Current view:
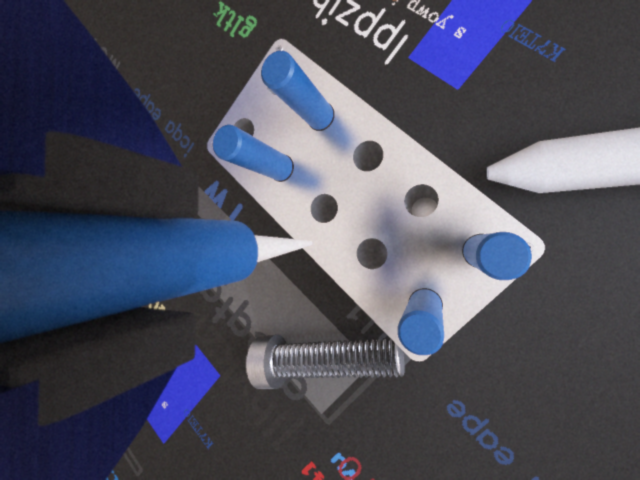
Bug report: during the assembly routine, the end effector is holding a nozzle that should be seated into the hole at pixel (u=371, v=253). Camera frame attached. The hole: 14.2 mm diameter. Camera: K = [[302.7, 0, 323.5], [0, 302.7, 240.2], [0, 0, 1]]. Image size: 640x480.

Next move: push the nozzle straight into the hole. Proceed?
Not yet. Tilt the nozzle's tail end 2° toward the top of the picture, pivoting on its tip. Move the nozzle 13.9 mm to the right and 5.1 mm toward the bottom of the picture. Then guide it straight in.
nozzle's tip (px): (310, 243)
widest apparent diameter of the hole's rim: 31 px
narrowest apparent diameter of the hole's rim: 31 px
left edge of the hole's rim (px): (356, 253)
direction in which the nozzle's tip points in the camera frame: [0.35, -0.03, 0.94]
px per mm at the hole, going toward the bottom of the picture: 2.2
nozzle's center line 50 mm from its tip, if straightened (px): (210, 244)
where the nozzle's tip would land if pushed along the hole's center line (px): (342, 242)
